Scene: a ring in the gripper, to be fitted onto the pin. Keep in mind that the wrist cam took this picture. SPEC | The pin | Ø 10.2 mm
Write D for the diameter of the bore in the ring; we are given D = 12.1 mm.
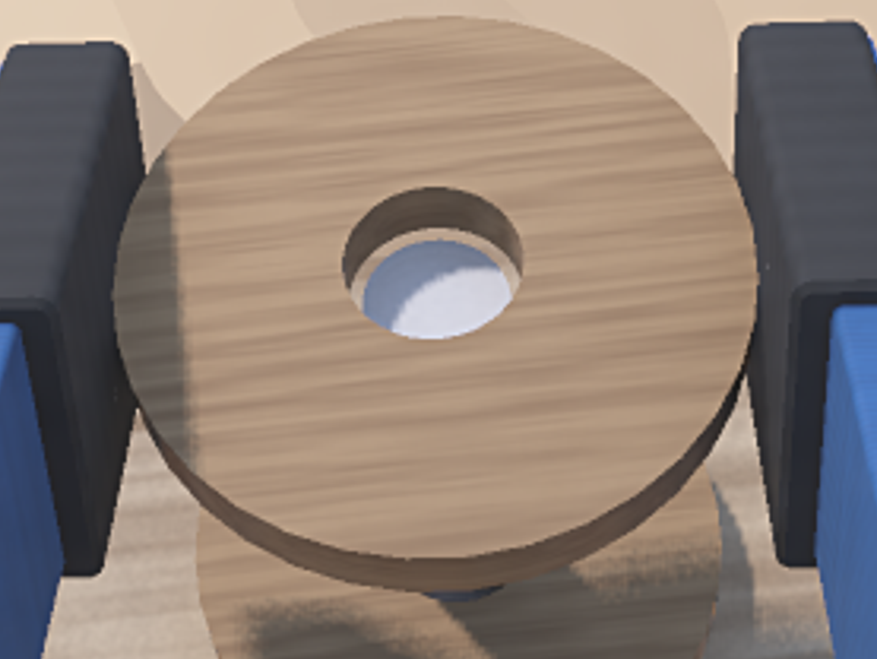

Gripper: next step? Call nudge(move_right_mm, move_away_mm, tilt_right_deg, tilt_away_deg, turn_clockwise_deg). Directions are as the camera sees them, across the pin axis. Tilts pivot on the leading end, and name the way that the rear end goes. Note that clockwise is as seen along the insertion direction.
nudge(0.0, 0.1, 0, 0, 0)
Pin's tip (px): (436, 301)
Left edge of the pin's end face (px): (362, 307)
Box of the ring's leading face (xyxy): [128, 59, 751, 593]
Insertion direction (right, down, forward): [0.06, 0.63, 0.77]
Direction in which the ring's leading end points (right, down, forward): [0.06, 0.63, 0.77]
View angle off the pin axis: 32.7 degrees
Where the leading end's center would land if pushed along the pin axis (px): (436, 302)
